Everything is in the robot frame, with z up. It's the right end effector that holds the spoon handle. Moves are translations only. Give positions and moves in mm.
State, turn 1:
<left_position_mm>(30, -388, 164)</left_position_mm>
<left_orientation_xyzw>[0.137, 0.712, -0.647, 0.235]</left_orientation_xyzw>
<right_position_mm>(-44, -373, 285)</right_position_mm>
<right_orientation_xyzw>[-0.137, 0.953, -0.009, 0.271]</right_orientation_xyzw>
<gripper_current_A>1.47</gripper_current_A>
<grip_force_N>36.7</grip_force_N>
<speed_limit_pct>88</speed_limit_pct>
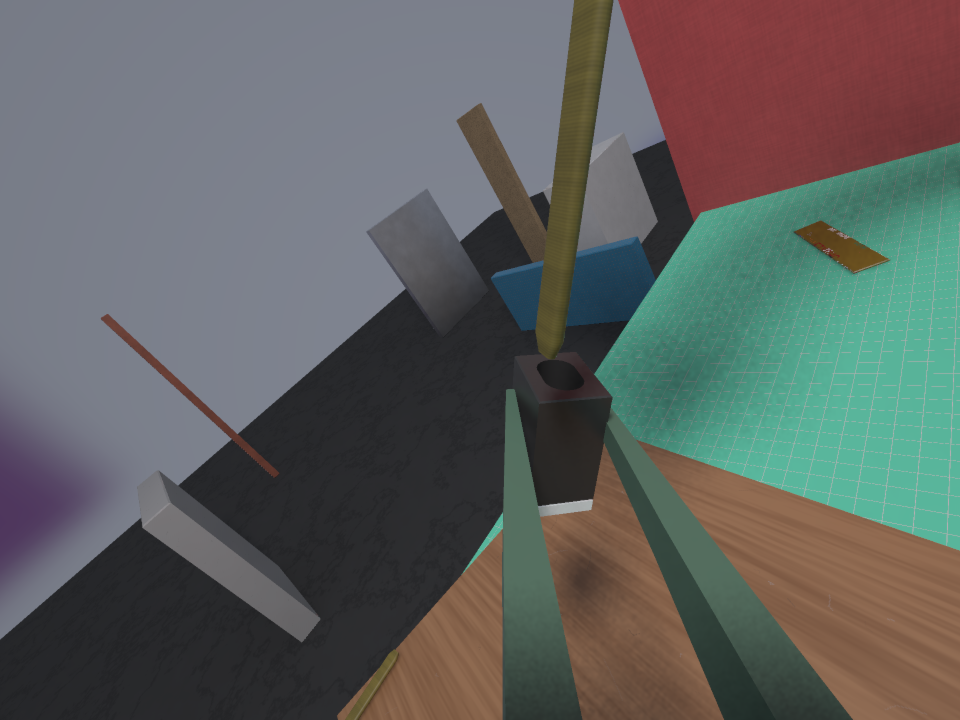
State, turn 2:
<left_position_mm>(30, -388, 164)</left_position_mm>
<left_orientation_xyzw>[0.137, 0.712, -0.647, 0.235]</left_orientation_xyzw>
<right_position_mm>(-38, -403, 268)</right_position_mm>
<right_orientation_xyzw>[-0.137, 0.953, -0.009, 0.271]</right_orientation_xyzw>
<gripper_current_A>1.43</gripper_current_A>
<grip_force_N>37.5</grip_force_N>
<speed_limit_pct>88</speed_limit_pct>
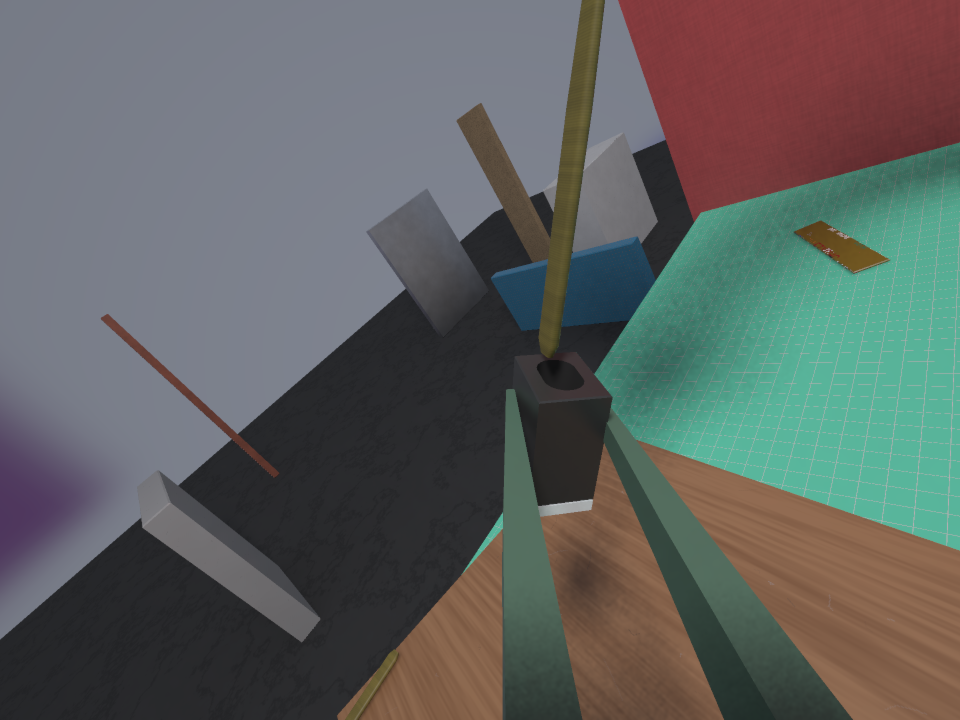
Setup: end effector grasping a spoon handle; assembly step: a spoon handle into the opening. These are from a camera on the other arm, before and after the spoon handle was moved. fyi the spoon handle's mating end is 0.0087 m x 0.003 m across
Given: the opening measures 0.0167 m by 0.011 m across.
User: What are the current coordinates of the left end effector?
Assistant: (30, -388, 164)
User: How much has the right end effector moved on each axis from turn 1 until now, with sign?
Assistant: (6, -30, -17)
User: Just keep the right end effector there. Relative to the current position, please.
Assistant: (0, 0, 0)
